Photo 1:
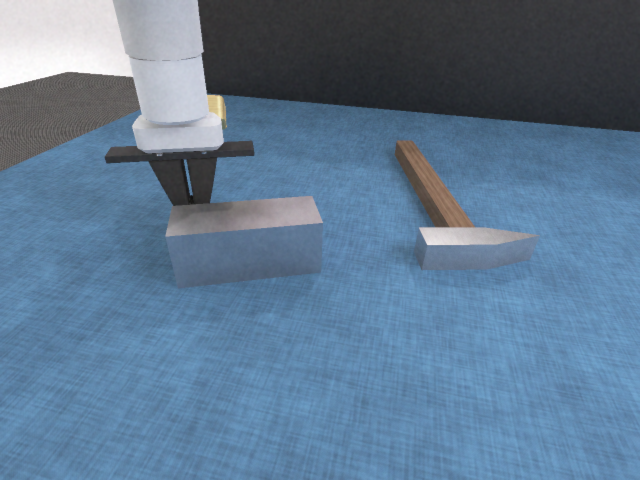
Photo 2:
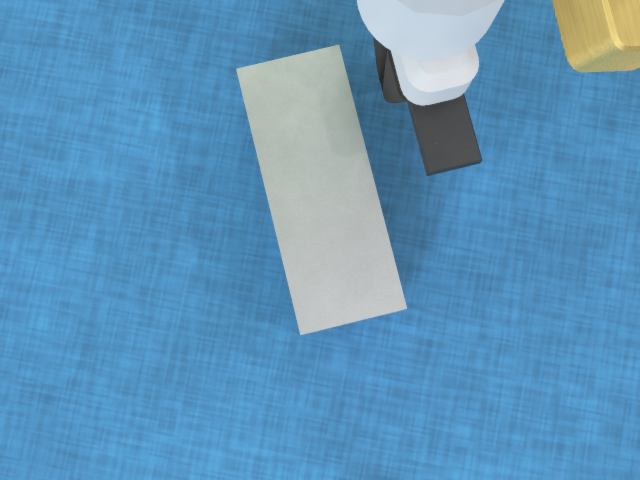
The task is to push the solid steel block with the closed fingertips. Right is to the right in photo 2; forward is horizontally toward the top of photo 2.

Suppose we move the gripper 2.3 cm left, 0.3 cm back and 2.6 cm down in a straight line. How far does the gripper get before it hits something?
About 1.8 cm
